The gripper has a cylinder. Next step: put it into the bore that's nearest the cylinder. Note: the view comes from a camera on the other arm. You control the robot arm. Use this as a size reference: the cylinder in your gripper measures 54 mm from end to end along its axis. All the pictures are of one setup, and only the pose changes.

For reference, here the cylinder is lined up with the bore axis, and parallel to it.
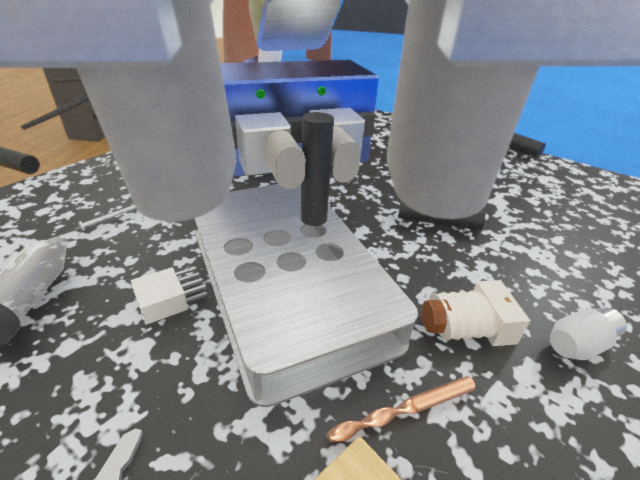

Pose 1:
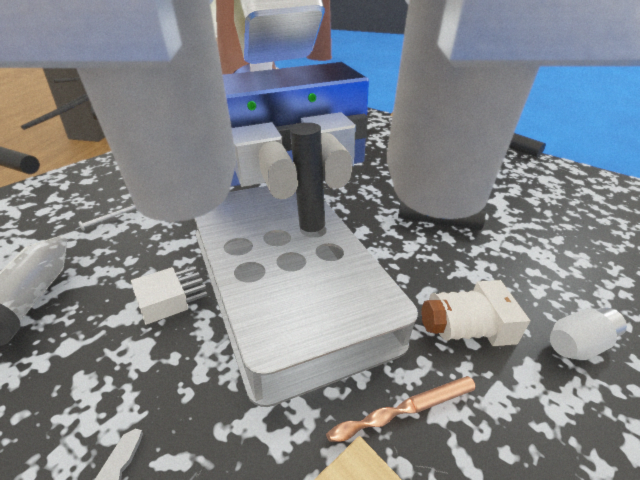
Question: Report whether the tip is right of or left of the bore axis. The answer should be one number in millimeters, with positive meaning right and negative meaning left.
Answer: -0.7
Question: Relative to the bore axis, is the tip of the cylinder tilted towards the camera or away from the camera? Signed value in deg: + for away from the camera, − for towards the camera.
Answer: 1.9
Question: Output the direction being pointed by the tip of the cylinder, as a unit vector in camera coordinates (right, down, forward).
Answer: [0.05, 0.78, 0.62]

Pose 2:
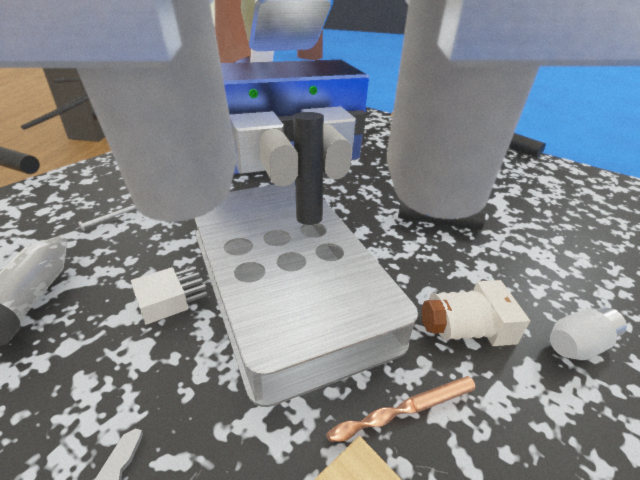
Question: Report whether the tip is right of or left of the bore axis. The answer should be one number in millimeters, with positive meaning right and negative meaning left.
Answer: -2.4
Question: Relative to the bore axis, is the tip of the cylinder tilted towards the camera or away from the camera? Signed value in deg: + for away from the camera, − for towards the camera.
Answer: -4.6
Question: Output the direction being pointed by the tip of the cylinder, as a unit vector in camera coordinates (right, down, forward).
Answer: [-0.01, 0.85, 0.53]

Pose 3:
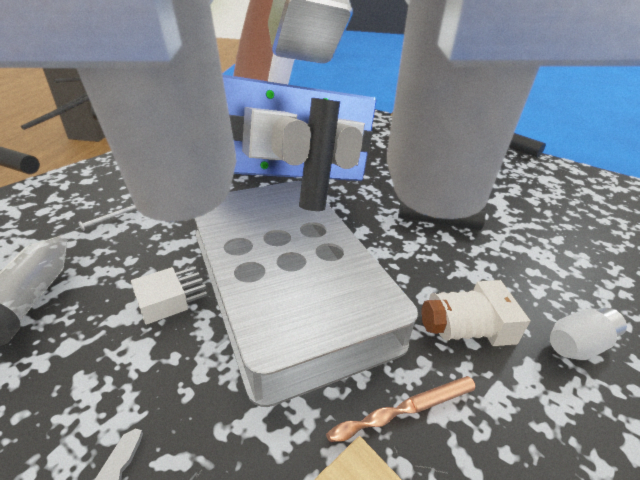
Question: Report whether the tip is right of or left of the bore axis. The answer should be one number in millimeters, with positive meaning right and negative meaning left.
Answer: -1.2
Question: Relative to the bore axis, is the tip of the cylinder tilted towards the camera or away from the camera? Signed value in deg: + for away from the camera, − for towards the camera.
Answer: -16.7
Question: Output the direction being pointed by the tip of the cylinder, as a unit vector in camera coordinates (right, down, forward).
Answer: [-0.13, 0.93, 0.34]

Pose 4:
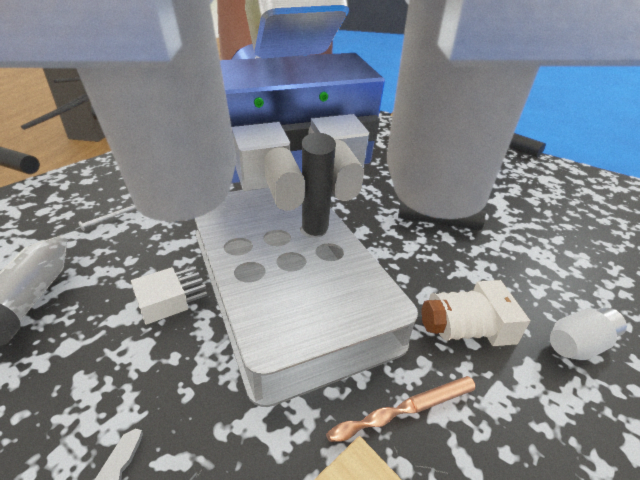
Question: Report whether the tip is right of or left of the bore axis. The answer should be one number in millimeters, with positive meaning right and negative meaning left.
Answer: 0.9
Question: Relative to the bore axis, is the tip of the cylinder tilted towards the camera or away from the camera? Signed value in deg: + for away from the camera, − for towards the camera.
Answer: 16.2
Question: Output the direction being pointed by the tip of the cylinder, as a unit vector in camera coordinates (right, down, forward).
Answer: [-0.04, 0.60, 0.80]

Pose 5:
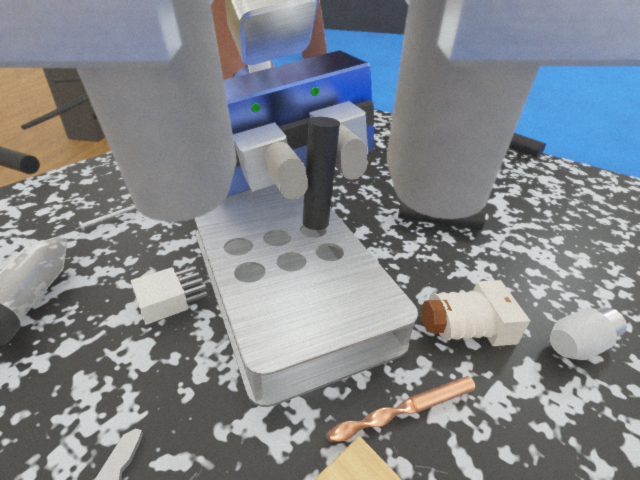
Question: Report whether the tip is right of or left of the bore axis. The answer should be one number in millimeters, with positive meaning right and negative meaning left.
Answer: 1.0
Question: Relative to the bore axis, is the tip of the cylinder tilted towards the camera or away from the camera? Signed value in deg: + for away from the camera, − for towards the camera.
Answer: -2.1
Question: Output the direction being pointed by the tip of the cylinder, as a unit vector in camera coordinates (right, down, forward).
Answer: [-0.08, 0.82, 0.57]
